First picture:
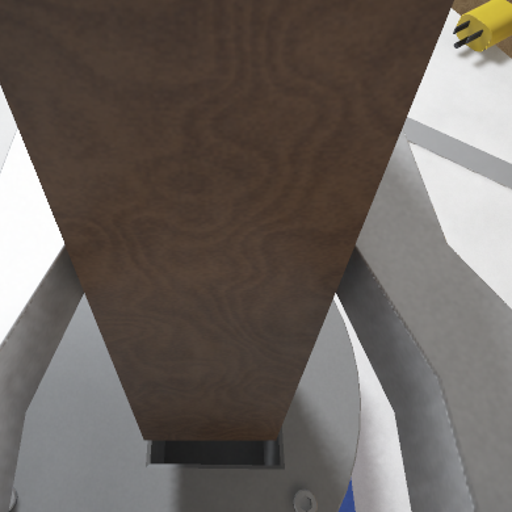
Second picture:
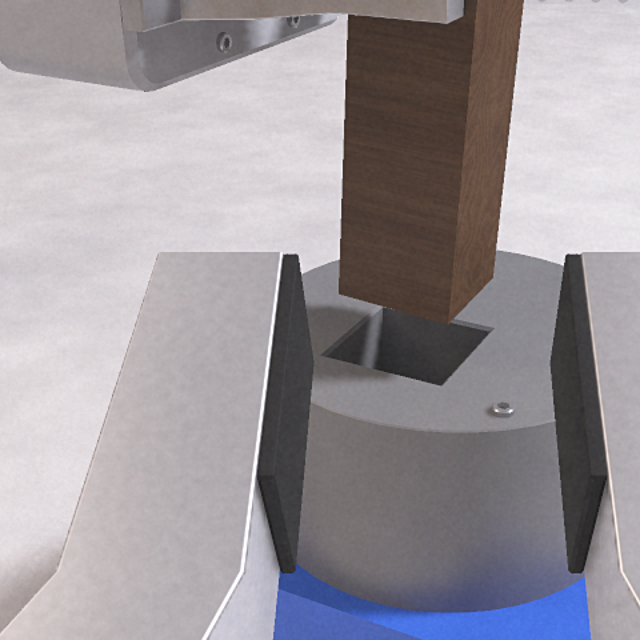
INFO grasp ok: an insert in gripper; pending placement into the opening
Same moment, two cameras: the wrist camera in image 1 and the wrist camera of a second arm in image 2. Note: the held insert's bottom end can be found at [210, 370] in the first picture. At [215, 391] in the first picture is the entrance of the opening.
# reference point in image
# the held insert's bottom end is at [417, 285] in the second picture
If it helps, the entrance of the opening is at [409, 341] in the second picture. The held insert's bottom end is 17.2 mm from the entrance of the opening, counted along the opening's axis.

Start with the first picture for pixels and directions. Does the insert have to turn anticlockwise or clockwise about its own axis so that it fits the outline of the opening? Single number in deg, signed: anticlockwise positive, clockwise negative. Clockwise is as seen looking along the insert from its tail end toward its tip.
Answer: -1
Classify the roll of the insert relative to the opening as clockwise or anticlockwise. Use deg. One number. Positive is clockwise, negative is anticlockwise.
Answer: -1
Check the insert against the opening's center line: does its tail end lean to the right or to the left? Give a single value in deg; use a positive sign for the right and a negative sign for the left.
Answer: 0
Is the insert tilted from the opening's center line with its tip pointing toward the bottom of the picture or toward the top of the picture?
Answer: Down
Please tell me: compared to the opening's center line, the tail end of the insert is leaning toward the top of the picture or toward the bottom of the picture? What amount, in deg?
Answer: Up, 3 degrees
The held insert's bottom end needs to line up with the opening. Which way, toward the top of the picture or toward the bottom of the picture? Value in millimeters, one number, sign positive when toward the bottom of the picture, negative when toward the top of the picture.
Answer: +2
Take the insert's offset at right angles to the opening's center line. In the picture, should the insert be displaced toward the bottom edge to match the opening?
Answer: Yes
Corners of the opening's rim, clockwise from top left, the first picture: [159, 328], [272, 329], [280, 464], [149, 463]
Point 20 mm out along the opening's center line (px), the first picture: [216, 374]
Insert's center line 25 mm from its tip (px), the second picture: [424, 202]
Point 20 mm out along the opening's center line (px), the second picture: [410, 277]
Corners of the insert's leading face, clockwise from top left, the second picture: [338, 294], [391, 251], [493, 277], [448, 324]
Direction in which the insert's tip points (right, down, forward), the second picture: [-0.07, 0.88, 0.48]
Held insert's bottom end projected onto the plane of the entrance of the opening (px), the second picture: [417, 340]
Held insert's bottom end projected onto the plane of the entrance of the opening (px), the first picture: [210, 385]
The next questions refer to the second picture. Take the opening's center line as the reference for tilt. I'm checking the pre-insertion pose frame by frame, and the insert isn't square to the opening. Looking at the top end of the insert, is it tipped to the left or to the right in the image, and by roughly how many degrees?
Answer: To the right, about 3°
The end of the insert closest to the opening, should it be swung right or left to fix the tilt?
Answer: It should be swung right.
